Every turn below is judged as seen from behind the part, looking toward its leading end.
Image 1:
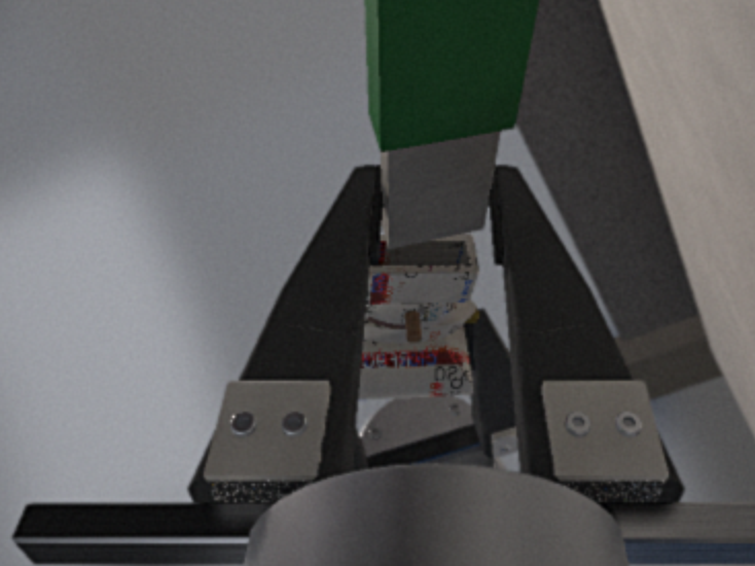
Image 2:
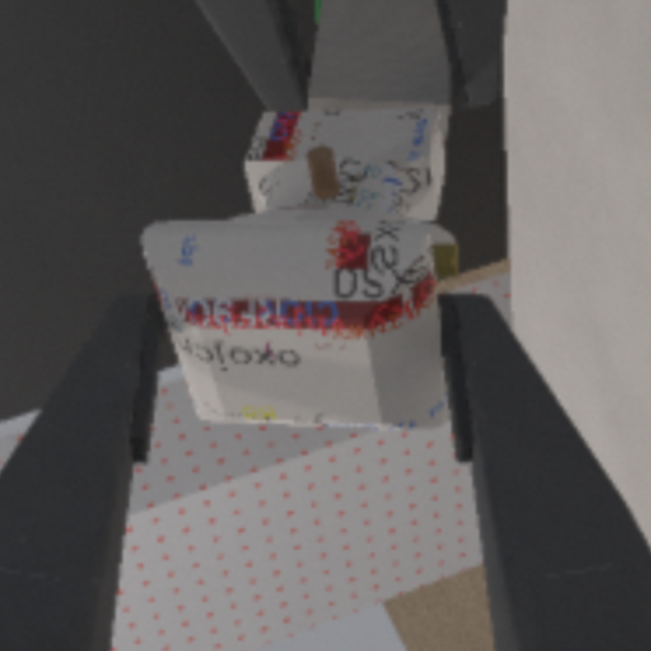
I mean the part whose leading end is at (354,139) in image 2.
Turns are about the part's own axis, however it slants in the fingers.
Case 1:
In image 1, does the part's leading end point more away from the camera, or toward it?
Toward
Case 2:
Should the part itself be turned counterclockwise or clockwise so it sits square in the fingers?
Clockwise
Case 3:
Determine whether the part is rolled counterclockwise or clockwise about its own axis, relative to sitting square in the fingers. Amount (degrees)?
Counterclockwise, 9°
